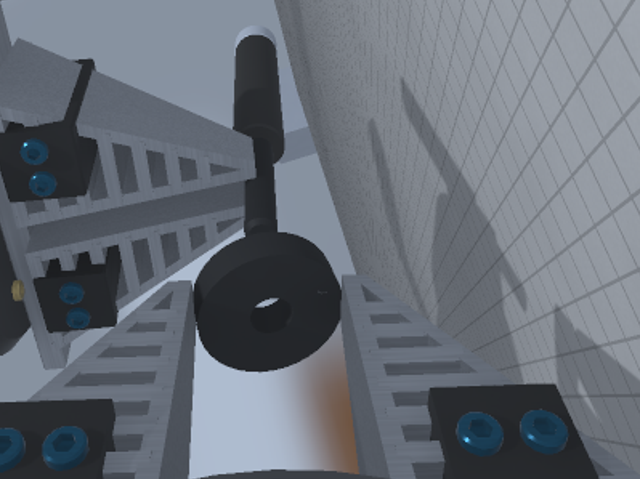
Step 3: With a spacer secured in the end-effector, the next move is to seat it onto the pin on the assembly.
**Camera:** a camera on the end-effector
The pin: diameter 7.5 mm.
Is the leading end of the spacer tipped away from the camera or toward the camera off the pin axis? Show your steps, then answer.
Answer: If it were straight, the spacer would be seen about 42° from end-on
It's seen about 41° from end-on
Its tail end leans 42 - 41 = 1° toward the camera, so its leading end points away from the camera
Answer: away
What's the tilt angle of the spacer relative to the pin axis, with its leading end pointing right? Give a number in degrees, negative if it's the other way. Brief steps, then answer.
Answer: Leading end at (263, 290)
10 mm back along its center line: (274, 324)
If it were straight, that would be at (264, 326)
The difference has a component of 10.6 px right
At about 5.35 px/mm, that's 10.6 / 5.35 = 2.0 mm
Its tail end leans asin(2.0 / 10) = 12° that way, so its leading end points left
Answer: -12
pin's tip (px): (261, 234)
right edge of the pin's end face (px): (273, 233)
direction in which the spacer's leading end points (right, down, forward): [-0.21, -0.46, 0.86]
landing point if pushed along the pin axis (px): (261, 234)
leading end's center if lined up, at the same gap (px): (262, 289)
